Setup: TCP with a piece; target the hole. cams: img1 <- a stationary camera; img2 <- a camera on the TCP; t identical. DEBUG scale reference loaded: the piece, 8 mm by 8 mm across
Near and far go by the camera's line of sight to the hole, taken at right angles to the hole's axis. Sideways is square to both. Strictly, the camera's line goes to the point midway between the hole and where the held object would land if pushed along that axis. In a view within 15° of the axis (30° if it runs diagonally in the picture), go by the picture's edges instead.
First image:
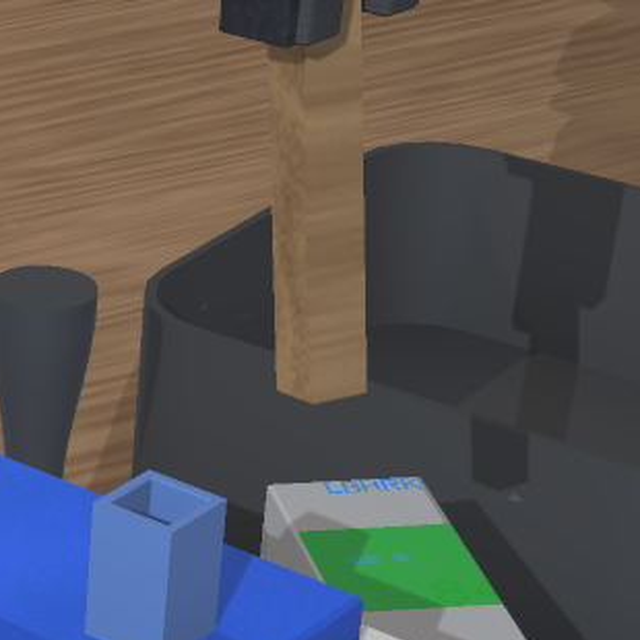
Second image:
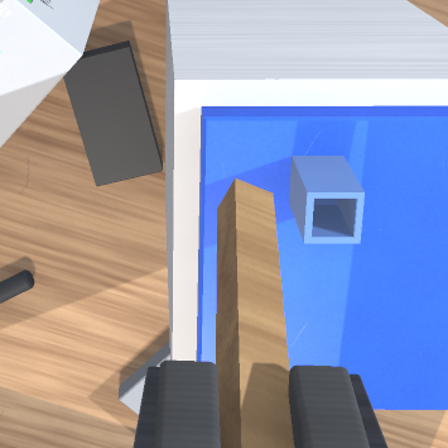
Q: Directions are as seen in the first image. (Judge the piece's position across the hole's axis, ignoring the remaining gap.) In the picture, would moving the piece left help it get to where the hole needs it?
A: Yes
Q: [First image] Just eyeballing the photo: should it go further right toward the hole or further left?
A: It should go further left.
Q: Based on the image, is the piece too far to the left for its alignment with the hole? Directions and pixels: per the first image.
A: No
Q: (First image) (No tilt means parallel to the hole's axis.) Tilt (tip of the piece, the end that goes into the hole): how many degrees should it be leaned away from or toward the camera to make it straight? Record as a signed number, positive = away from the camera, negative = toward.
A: 9°
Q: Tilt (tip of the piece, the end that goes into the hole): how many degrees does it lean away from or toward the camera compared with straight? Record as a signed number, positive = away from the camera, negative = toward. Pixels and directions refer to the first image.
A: -9°
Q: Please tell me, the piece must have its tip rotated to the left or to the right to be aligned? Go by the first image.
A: To the left.
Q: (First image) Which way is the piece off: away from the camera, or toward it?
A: away
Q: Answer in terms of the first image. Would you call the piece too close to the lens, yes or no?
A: No
